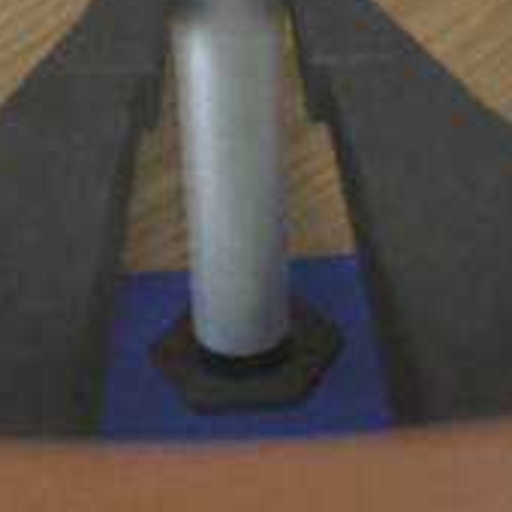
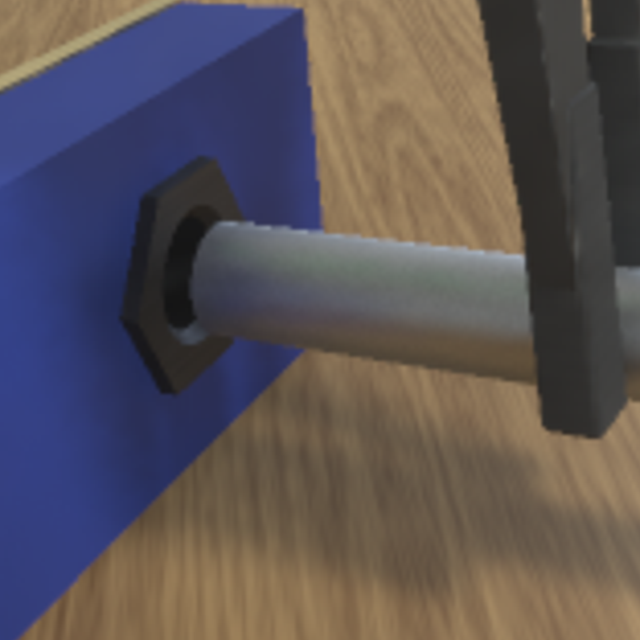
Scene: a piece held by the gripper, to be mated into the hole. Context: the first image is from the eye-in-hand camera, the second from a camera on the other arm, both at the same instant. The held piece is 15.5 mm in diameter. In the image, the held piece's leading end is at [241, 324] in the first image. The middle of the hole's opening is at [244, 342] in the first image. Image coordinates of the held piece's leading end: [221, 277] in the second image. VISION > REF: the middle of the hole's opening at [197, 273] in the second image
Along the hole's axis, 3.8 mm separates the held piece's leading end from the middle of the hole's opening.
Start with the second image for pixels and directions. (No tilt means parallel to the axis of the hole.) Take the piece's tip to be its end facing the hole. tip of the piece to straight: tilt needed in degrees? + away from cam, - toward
-4°
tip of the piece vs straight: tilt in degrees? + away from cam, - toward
+4°
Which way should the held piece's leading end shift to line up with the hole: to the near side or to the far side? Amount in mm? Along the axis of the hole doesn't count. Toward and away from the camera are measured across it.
0 mm
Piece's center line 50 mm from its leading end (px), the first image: [230, 43]
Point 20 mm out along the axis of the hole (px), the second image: [324, 290]
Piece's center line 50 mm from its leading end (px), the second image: [555, 323]
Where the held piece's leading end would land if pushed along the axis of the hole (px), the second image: [197, 274]
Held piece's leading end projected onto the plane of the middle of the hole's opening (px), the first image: [243, 342]
